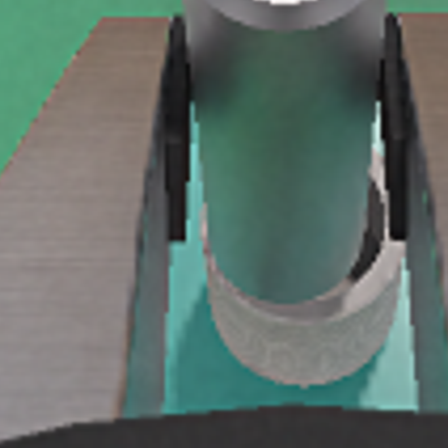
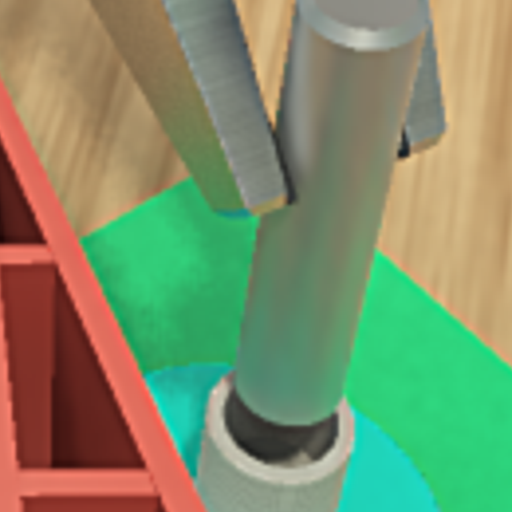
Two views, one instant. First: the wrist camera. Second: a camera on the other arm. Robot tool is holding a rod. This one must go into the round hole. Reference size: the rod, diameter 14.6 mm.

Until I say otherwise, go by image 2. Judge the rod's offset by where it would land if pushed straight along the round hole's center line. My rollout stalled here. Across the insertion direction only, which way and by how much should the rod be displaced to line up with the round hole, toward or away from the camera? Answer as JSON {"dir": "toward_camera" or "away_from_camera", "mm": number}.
{"dir": "toward_camera", "mm": 2.7}
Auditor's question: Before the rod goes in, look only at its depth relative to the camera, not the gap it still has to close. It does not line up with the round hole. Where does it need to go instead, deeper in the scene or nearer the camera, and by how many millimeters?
Nearer the camera, 2.7 mm
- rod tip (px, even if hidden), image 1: (285, 230)
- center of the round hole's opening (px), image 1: (304, 220)
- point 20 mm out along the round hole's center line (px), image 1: (304, 156)
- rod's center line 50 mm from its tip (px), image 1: (285, 41)
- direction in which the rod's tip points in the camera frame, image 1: [0.00, 0.45, 0.89]
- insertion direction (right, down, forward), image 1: [0.00, 0.44, 0.90]
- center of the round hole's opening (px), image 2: (280, 418)
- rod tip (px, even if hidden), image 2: (287, 386)
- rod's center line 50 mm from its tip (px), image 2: (336, 134)
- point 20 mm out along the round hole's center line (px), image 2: (299, 326)
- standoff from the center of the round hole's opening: 3.7 mm
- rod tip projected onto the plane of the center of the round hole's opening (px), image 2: (283, 402)
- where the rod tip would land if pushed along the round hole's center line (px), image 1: (285, 241)
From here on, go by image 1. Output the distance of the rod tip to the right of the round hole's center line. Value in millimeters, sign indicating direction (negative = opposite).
-1.8
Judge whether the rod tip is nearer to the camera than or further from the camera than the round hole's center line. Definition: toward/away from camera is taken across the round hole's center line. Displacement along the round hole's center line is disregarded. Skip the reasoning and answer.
nearer
